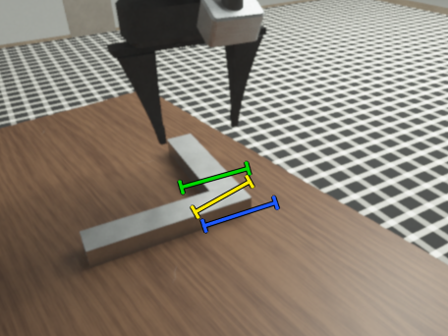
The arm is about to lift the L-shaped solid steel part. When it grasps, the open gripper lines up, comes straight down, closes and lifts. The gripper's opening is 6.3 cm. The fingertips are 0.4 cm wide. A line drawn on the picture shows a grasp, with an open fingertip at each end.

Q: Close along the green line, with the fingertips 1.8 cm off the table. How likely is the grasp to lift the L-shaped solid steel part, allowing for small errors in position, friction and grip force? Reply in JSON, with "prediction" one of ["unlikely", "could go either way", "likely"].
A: {"prediction": "unlikely"}
